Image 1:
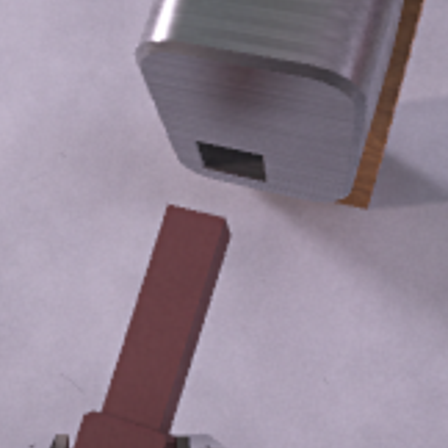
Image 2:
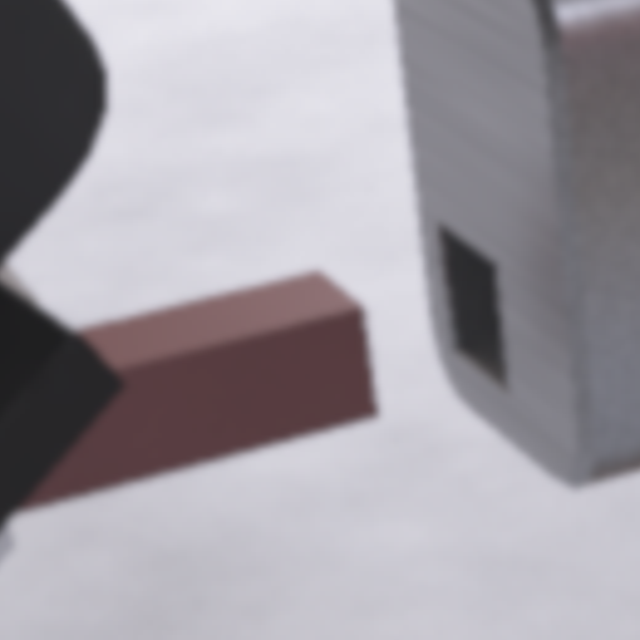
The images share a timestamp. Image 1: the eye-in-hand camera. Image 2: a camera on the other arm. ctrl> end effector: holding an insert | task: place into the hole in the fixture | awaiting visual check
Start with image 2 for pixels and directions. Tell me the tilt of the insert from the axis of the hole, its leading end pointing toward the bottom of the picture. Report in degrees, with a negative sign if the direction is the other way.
0
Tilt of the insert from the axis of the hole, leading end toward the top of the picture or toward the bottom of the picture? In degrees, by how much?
0 degrees
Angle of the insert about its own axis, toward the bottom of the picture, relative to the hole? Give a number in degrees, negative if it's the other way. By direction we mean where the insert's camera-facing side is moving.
0
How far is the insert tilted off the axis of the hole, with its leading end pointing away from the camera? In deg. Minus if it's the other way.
0
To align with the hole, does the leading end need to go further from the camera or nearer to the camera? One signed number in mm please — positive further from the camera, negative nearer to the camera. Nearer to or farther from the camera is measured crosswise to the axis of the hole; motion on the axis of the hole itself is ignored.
-2.7
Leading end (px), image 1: (200, 220)
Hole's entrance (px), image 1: (231, 162)
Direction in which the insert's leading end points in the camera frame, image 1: [0.30, -0.95, 0.10]
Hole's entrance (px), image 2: (473, 308)
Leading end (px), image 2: (349, 343)
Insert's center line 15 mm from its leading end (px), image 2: (185, 385)
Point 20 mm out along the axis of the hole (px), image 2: (258, 363)
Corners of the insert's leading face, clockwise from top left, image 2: (319, 269), (365, 306), (379, 417), (334, 378)
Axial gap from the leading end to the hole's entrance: 10.8 mm
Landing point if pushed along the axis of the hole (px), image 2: (463, 314)
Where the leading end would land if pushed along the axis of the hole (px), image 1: (218, 162)
